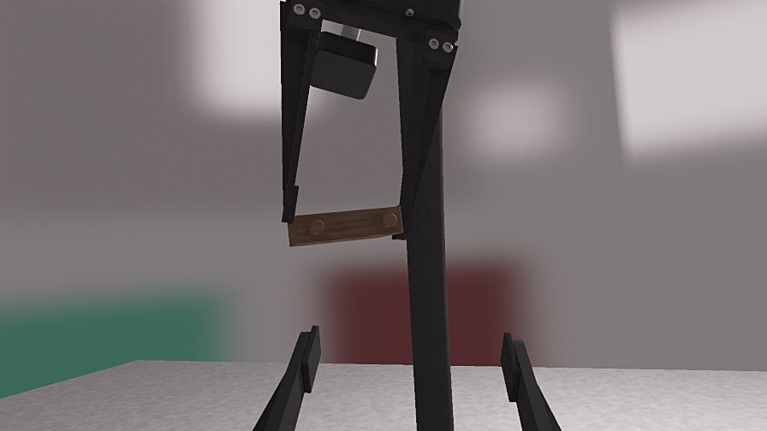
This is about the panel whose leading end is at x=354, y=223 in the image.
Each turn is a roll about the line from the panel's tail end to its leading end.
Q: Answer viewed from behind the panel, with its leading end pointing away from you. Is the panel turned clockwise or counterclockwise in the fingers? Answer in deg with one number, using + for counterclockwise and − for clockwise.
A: -14
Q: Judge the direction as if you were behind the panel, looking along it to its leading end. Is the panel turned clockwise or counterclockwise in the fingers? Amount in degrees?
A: 14° clockwise
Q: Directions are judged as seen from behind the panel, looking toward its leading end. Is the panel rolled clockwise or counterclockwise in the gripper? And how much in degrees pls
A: 14° clockwise
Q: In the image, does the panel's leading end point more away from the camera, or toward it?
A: Toward
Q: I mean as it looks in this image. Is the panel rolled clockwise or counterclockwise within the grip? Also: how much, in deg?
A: 14° counterclockwise
